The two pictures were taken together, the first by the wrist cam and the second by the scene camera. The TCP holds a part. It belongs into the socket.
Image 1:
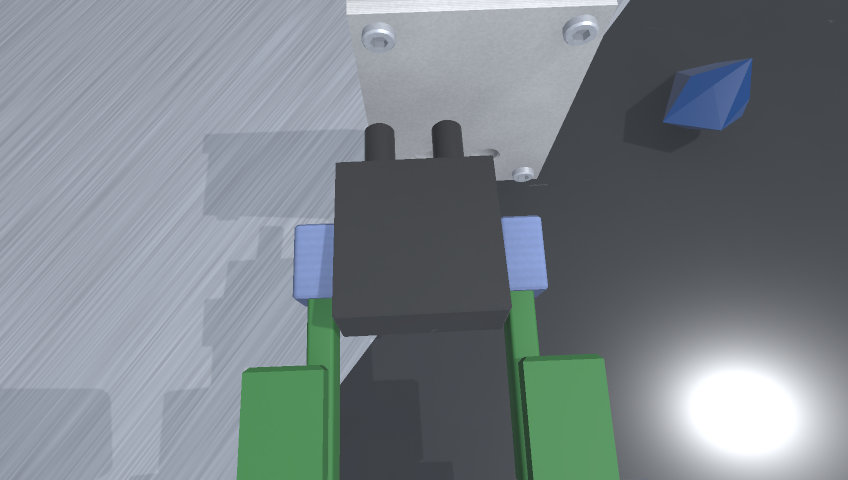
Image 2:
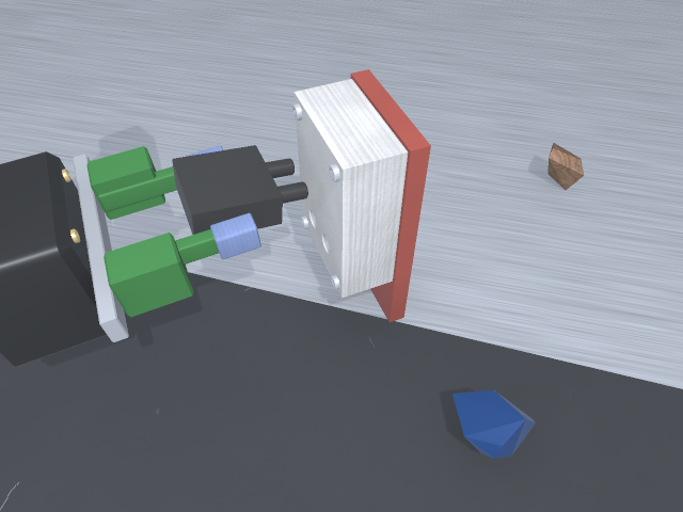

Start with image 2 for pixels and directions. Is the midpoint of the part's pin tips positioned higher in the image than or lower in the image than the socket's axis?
higher
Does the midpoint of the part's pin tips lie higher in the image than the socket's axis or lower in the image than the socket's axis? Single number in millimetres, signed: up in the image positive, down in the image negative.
24.7
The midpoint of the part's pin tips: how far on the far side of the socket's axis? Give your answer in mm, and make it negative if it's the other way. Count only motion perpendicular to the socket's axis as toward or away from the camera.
-8.1
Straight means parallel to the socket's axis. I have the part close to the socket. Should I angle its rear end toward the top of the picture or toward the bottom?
Bottom
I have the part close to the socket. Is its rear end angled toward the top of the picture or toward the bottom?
Top
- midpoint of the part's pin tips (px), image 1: (412, 129)
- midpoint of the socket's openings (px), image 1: (455, 157)
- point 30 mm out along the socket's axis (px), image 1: (462, 256)
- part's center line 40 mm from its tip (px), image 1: (420, 282)
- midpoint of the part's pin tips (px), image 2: (298, 177)
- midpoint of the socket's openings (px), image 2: (319, 230)
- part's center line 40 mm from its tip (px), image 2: (205, 195)
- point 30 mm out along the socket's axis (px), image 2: (254, 250)
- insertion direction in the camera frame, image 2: [0.92, -0.29, 0.25]
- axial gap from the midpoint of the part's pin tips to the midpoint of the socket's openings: 4.0 mm
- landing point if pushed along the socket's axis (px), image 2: (307, 175)
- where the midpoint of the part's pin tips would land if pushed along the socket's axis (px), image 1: (412, 114)
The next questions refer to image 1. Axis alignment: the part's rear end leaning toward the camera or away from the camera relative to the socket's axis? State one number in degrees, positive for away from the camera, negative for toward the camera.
-6
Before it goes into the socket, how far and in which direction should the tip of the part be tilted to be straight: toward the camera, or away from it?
6° toward the camera
